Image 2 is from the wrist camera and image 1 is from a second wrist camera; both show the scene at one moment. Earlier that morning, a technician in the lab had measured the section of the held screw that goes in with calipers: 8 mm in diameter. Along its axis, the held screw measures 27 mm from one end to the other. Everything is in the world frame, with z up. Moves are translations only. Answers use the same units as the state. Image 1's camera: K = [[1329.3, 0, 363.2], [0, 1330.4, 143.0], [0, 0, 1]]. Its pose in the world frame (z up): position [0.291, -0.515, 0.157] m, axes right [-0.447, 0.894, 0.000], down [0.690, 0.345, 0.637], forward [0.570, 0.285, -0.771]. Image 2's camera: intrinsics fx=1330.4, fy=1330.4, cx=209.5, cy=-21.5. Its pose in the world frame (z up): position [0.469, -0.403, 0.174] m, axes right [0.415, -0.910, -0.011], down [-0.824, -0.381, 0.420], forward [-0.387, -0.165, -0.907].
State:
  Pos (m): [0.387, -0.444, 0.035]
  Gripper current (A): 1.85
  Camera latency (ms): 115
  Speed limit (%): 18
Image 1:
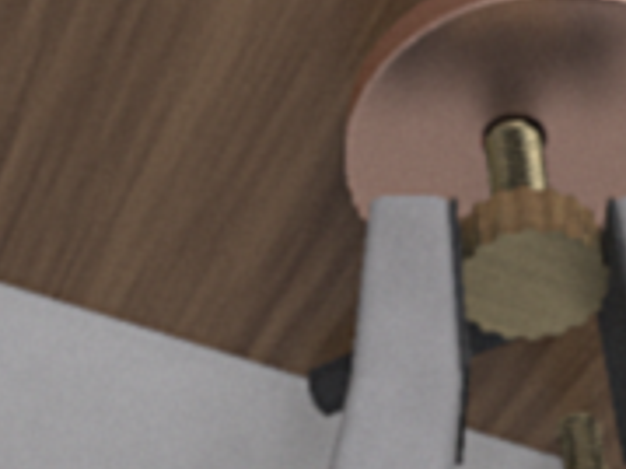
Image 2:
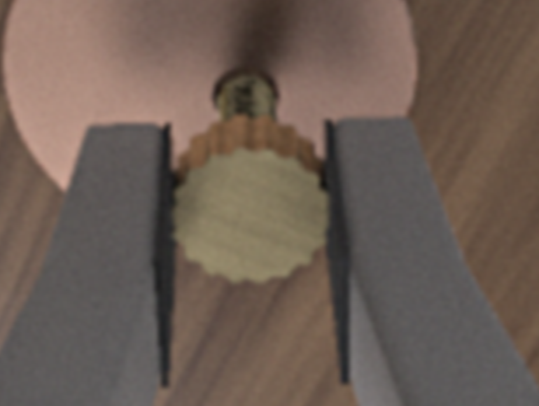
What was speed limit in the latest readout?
18%
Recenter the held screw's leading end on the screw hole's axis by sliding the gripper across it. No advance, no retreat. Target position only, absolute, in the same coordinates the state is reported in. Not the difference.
[0.387, -0.444, 0.035]
